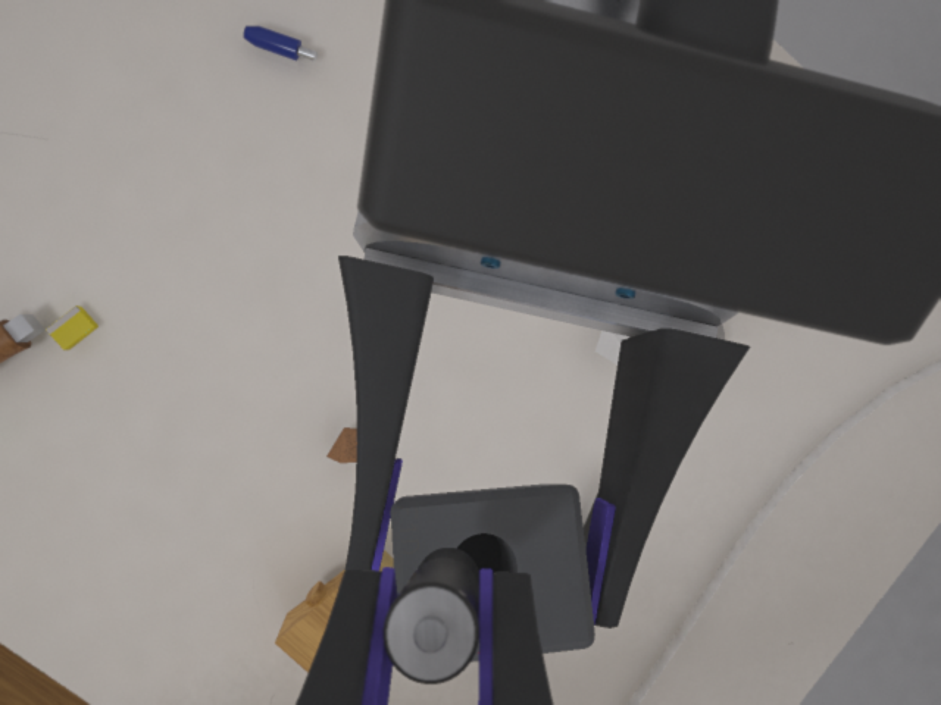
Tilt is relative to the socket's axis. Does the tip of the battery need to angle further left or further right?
Further left
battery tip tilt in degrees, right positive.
5.6
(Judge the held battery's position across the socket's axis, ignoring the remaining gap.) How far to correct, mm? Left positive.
-9.5 mm
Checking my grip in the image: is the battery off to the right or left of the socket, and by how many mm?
Left, 9.5 mm
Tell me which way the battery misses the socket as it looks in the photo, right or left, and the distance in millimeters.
Left, 9.5 millimeters
